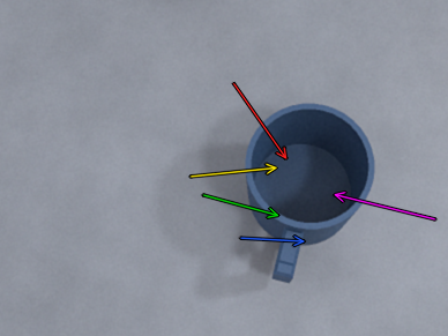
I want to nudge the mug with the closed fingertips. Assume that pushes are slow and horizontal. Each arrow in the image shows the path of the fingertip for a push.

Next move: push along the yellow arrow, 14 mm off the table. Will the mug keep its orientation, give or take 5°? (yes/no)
no
